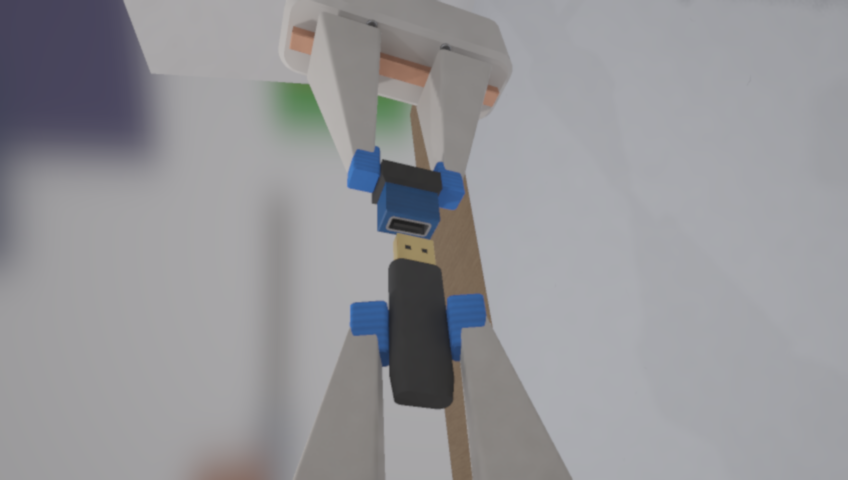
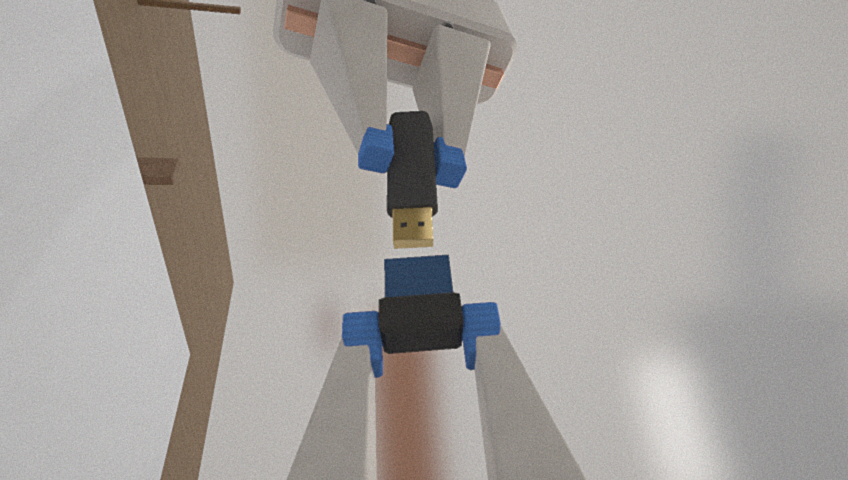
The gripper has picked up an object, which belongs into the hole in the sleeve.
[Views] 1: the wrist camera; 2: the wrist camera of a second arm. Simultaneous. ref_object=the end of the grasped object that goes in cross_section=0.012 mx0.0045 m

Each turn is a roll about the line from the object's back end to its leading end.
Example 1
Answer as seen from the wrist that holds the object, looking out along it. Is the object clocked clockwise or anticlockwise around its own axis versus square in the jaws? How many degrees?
Clockwise, 22°
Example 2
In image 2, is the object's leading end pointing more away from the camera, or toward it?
Toward
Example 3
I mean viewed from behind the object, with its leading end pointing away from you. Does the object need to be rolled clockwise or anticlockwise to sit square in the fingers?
Anticlockwise
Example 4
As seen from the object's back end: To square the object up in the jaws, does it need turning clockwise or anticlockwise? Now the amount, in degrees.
Anticlockwise, 22°
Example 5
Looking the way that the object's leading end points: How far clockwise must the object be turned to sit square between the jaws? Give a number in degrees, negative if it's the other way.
-22
